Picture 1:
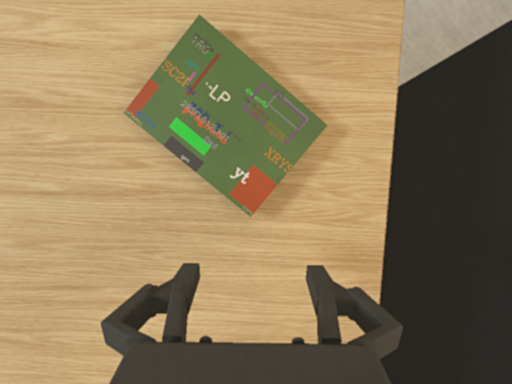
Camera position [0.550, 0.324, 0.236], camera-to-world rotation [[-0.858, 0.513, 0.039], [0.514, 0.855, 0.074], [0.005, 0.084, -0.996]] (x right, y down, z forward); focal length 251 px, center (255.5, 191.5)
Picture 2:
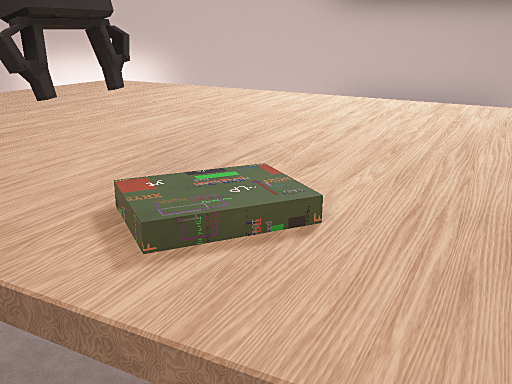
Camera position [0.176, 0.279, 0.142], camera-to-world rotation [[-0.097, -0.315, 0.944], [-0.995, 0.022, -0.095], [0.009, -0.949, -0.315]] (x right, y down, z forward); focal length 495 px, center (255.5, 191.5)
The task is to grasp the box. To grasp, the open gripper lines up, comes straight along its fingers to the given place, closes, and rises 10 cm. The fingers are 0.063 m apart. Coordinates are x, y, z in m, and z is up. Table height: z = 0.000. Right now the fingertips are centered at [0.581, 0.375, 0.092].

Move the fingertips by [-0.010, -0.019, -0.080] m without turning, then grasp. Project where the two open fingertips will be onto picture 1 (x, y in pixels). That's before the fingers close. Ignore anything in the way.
[217, 212] and [286, 213]

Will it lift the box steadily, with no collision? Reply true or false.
false
